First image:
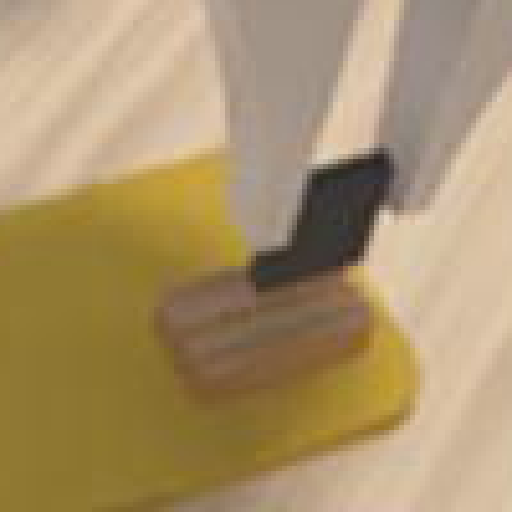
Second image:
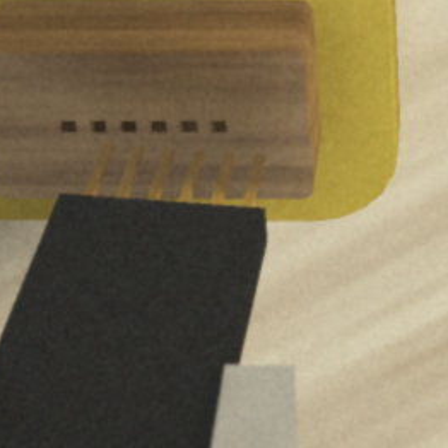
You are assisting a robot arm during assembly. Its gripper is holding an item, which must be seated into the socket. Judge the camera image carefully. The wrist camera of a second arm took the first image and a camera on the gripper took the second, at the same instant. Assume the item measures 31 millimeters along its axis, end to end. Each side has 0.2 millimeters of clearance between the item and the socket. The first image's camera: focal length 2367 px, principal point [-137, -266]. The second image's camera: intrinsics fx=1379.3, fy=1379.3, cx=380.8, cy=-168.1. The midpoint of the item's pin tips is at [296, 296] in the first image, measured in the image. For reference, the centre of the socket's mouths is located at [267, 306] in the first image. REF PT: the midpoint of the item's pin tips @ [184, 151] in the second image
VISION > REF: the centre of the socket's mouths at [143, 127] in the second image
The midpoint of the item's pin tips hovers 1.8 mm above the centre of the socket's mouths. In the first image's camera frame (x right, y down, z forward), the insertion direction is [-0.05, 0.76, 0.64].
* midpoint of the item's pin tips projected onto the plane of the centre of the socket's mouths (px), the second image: [188, 137]
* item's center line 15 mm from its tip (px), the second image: [138, 297]

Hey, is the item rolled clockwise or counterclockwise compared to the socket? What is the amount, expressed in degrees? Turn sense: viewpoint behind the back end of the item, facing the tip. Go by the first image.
2° clockwise

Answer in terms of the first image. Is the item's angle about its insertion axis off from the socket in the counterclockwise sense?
No.
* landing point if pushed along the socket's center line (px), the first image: [294, 304]
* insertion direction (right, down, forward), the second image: [0.05, -0.43, 0.90]
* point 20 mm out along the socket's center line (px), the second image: [85, 304]

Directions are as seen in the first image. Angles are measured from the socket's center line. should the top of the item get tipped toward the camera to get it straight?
no

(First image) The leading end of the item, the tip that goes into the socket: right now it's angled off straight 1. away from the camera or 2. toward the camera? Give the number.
1

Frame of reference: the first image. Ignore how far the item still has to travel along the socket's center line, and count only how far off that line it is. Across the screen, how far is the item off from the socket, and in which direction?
3.4 mm to the right
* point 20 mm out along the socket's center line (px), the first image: [291, 215]

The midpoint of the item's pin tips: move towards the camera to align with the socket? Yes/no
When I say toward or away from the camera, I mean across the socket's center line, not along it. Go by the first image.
yes

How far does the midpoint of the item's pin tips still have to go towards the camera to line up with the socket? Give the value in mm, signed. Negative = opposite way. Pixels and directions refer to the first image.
1.7

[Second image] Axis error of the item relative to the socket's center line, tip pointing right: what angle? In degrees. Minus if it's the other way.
1

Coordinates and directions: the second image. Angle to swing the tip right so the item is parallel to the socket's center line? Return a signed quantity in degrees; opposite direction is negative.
-1
